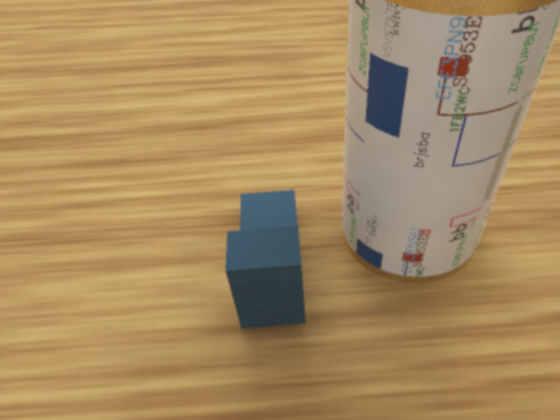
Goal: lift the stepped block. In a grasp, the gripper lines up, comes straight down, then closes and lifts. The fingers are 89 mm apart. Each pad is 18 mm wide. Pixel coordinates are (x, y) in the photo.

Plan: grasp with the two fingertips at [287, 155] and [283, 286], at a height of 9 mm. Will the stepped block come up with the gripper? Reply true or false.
false
